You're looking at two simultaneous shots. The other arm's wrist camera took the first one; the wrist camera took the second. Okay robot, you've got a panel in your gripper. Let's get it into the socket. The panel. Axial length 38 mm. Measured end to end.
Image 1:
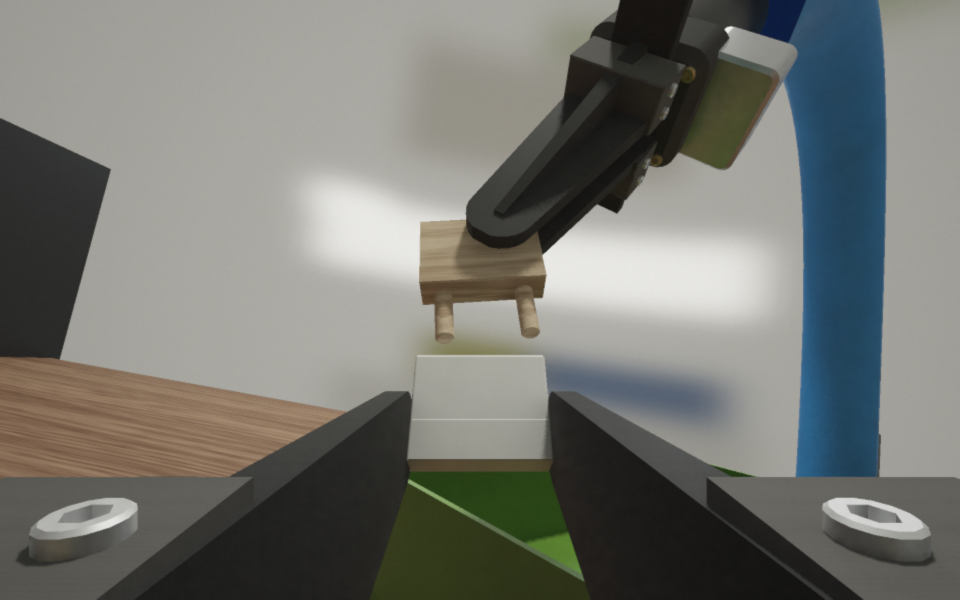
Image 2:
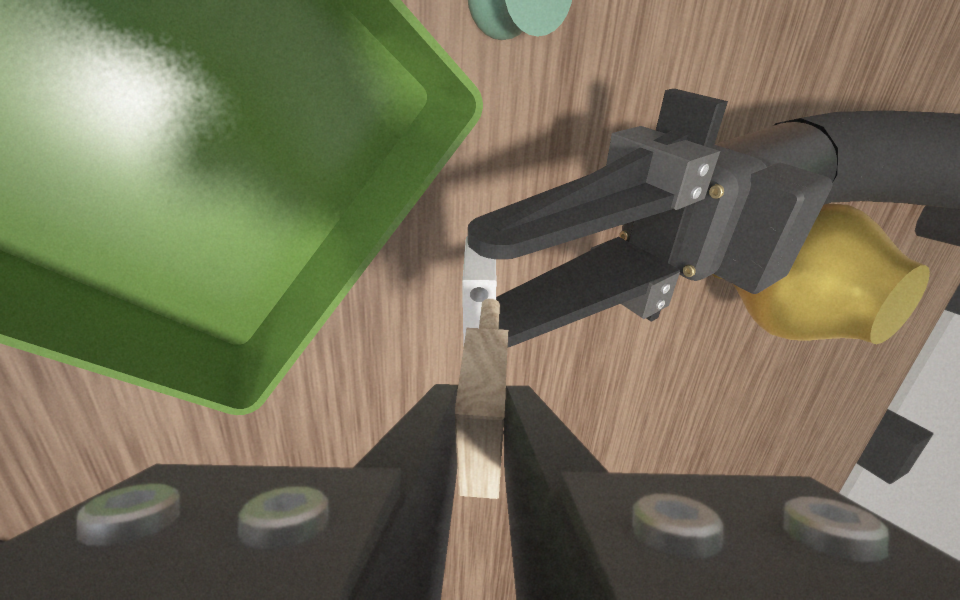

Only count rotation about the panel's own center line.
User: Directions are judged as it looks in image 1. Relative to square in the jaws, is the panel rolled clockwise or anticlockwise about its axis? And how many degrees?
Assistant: 0 degrees
